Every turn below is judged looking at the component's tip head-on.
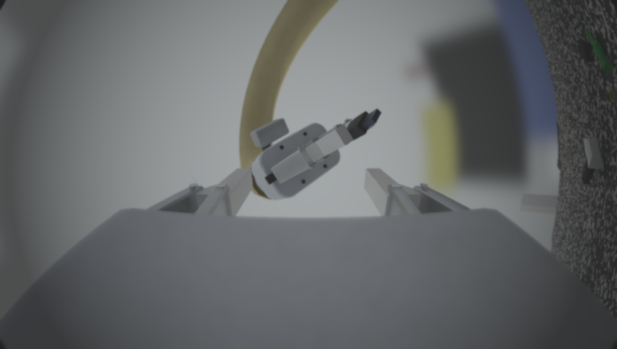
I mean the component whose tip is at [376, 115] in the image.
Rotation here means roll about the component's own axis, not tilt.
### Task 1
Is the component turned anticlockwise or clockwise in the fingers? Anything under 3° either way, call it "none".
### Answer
Anticlockwise

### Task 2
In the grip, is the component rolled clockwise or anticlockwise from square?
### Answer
Anticlockwise
